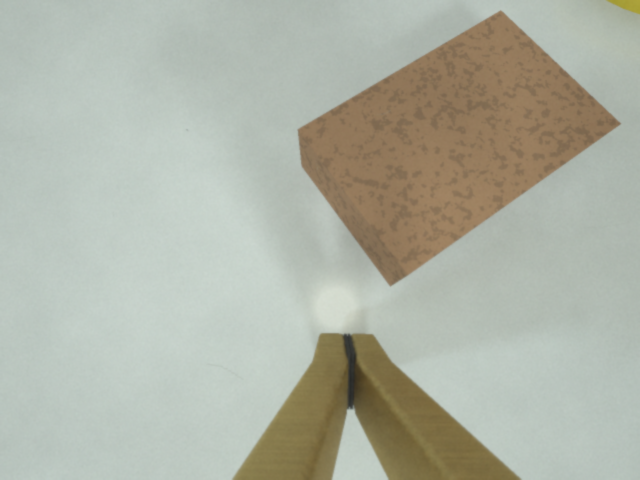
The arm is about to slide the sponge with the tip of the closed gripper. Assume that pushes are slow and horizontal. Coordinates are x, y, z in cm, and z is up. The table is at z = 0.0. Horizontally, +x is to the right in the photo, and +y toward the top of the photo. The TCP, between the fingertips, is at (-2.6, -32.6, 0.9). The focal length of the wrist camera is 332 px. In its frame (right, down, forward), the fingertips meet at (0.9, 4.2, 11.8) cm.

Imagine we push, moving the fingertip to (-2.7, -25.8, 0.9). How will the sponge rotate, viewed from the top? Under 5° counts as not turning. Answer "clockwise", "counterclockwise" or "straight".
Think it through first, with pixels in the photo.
The push goes from (346, 358) to (341, 184).
In the photo, it goes mostly up.
The center of mass is at (446, 147). Projected to the push's height, it's at (441, 153).
The push's line passes left of the center of mass.
Pushing up, left of the center of mass, turns it clockwise.
Answer: clockwise
